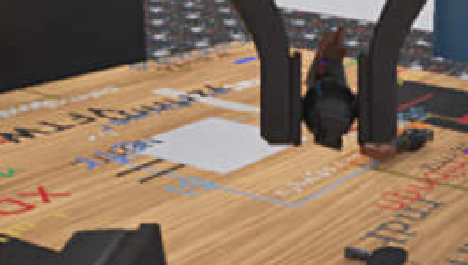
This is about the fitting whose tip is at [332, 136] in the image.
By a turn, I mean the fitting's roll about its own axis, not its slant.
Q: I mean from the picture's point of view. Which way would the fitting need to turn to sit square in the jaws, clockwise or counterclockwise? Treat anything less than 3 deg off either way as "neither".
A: counterclockwise
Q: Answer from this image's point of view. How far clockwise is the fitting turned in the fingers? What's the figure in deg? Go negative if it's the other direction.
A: 19
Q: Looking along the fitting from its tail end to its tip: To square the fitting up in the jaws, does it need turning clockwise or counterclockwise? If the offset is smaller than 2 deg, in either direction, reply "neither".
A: clockwise
